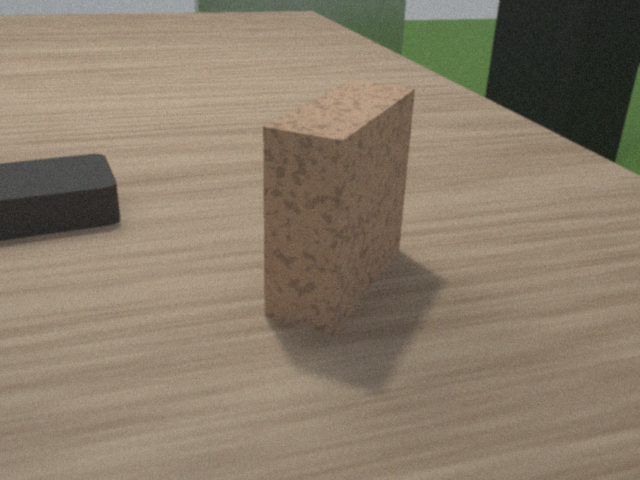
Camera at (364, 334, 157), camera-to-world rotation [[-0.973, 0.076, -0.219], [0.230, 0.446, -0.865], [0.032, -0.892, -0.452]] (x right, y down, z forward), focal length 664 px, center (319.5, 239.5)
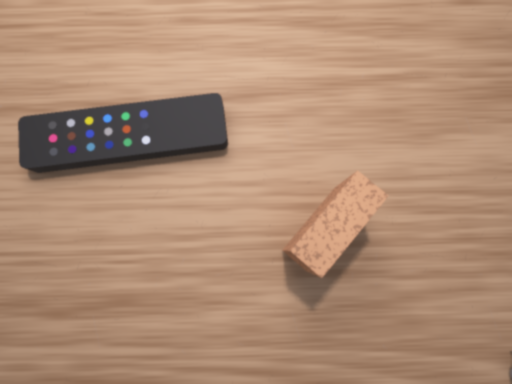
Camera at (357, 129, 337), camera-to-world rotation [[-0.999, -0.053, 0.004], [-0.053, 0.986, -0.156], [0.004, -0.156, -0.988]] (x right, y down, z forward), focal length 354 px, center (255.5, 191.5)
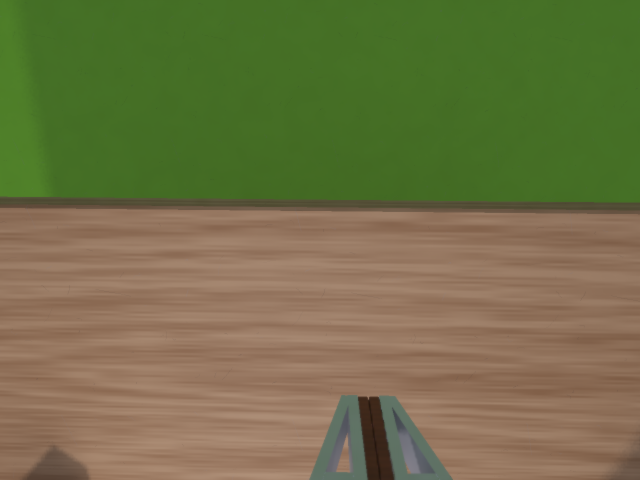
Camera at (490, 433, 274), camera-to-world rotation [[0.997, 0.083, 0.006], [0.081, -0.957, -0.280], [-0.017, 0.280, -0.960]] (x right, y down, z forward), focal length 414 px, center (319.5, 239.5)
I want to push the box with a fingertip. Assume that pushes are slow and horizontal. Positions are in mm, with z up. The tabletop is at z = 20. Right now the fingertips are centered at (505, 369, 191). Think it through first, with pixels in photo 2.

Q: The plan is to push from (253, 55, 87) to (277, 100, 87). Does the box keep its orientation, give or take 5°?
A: Center of mass: (329, 226)
Path: (402, 152) to (369, 212)
Looking along the push, its line passes 15 mm left of the center of mass.
Pushing on the left turns it clockwise.
Answer: No.
